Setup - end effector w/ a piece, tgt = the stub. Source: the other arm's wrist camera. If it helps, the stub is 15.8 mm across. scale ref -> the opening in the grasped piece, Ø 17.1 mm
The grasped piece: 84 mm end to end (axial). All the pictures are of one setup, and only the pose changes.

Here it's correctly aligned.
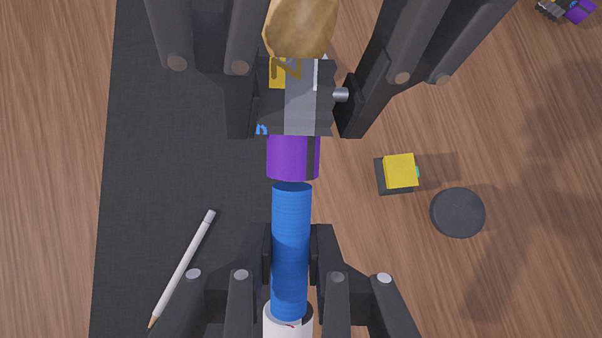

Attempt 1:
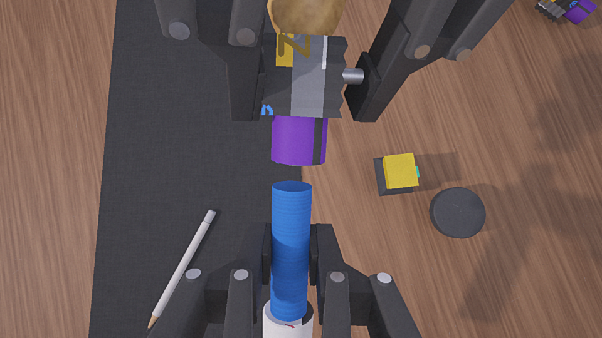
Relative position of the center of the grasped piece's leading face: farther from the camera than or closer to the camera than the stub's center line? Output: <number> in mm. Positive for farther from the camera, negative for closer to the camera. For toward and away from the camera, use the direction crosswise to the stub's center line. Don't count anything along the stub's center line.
-3
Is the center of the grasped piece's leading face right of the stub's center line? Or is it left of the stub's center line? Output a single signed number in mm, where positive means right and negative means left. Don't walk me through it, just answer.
+2
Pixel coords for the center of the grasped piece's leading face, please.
x=298, y=160
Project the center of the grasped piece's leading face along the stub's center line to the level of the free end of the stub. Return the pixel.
x=297, y=188

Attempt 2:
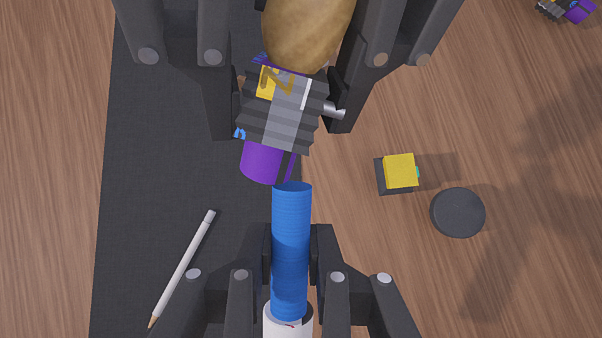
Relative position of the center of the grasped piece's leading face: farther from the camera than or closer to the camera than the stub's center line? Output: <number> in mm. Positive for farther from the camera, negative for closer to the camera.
+4
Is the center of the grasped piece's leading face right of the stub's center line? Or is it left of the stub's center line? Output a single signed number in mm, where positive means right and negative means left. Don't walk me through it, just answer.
-11
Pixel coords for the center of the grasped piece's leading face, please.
x=265, y=171
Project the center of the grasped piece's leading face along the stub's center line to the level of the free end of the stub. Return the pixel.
x=264, y=182

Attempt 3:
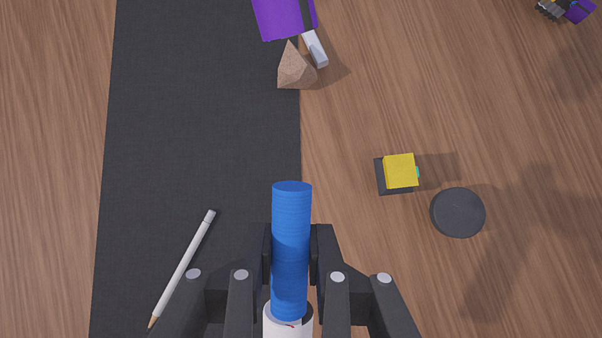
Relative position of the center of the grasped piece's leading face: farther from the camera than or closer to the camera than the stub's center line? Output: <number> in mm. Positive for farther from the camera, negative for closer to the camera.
0
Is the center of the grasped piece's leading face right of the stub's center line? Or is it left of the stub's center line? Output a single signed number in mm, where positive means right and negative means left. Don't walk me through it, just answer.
-2
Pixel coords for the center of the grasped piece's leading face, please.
x=290, y=33
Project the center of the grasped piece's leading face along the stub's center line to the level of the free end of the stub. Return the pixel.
x=286, y=185

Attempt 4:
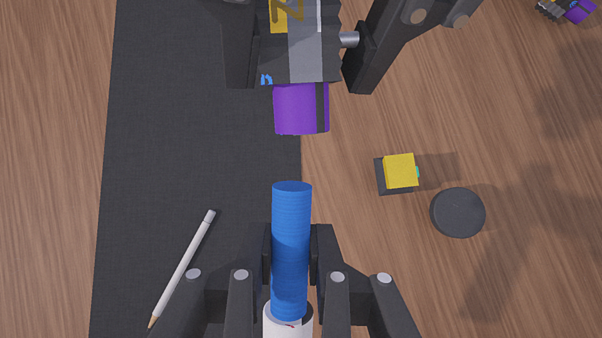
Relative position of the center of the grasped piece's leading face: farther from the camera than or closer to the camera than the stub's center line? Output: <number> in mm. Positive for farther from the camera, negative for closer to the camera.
-2
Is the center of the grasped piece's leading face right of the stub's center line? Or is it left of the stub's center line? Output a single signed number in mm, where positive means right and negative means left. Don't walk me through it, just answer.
+3
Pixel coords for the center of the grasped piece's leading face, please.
x=302, y=131
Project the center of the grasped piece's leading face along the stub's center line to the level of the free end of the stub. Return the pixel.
x=300, y=187

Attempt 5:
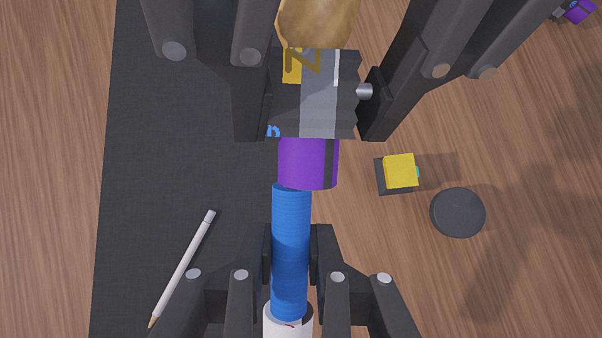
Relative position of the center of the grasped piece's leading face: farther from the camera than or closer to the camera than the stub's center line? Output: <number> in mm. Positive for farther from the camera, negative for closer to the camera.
-14
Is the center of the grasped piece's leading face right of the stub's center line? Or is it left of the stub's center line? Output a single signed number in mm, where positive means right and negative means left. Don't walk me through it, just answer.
+6
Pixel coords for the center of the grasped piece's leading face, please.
x=307, y=182
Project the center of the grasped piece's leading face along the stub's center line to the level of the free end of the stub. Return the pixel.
x=306, y=197

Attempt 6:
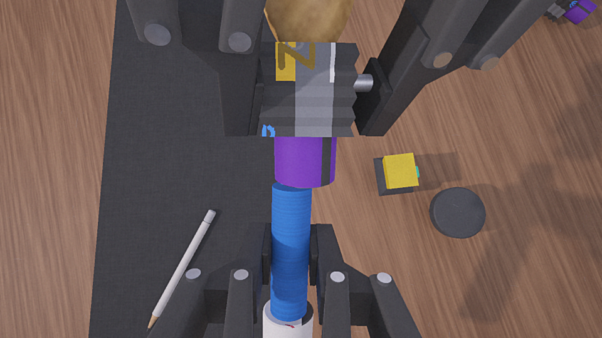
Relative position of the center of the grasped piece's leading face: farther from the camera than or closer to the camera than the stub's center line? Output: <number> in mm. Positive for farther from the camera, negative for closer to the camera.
-15
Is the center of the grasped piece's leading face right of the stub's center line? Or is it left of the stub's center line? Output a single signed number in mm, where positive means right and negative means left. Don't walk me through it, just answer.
+4
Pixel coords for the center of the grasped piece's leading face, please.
x=304, y=177
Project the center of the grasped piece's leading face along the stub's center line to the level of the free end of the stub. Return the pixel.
x=304, y=198

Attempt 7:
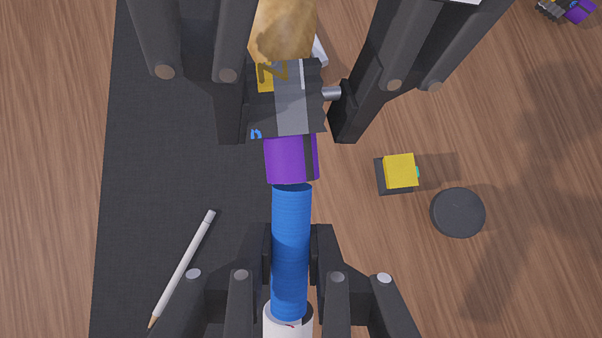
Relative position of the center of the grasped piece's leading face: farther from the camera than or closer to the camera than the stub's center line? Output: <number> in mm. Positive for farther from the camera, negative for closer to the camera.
-2
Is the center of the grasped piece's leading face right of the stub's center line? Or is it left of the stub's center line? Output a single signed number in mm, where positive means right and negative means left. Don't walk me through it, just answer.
0
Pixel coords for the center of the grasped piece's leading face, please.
x=293, y=179
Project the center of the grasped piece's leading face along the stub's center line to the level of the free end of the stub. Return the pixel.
x=293, y=187
